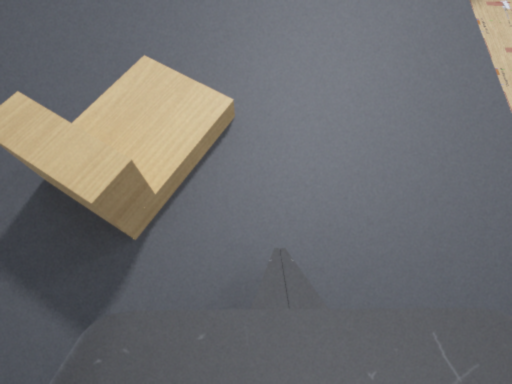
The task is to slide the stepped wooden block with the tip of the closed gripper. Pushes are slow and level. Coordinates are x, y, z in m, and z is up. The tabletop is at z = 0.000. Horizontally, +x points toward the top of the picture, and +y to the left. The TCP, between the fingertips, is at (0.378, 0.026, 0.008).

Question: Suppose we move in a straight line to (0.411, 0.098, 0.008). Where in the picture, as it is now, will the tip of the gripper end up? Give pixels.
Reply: (115, 186)

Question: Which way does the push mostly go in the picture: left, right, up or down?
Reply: left

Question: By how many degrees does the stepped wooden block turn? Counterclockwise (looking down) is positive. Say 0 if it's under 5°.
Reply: -19

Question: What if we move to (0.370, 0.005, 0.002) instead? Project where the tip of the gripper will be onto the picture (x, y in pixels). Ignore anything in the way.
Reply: (329, 283)

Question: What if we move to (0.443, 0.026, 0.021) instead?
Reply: (276, 111)

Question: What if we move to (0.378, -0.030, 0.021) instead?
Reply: (435, 252)
